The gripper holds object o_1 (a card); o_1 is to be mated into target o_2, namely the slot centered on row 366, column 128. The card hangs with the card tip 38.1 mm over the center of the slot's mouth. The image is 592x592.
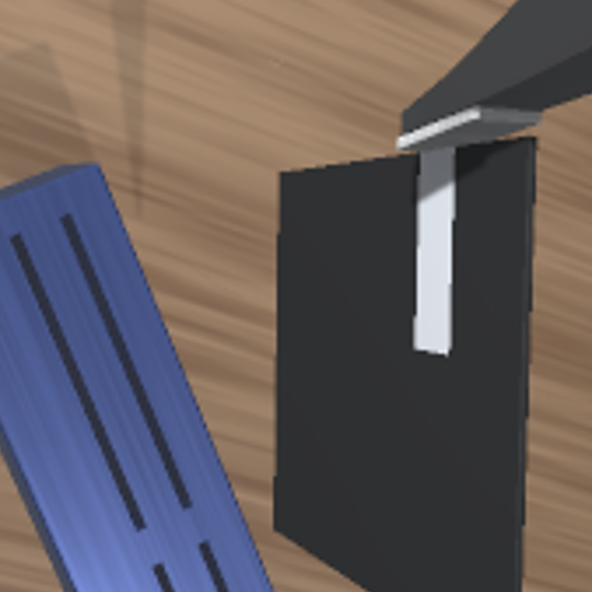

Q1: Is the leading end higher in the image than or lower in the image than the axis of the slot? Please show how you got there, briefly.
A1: Leading end at [278, 353], slot at [128, 366]
Gap along the axis ≈ 38.1 mm
Pushed straight in, it lands at [214, 329]
Its miss has a component of 32.7 px up in the image
Scale that way ≈ 5.75 px/mm
Offset = 32.7 / 5.75 = 5.7 mm
So: Higher
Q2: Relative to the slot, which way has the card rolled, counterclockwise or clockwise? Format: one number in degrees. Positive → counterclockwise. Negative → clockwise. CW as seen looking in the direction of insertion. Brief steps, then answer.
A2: Across its leading end, its midline runs from [275, 520] to [280, 182]
Matched to the slot, that would run from [338, 504] to [214, 193]
So it's rolled about 23° clockwise
So: -23
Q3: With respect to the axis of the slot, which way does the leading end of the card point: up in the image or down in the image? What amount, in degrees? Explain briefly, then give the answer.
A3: Leading end at [278, 353]
50 mm back along its center line: [394, 383]
If it were straight, that would be at [400, 398]
The difference has a component of 15.7 px up in the image
At about 8.24 px/mm, that's 15.7 / 8.24 = 1.9 mm
Its tail end leans asin(1.9 / 50) = 2° that way, so its leading end points down in the image
So: 2° down
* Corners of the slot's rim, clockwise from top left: [60, 219], [71, 215], [192, 503], [182, 508]
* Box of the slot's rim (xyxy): [60, 215, 192, 508]
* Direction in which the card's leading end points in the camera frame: [-0.36, -0.11, 0.93]
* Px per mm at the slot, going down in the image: 5.8
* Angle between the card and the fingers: 7°
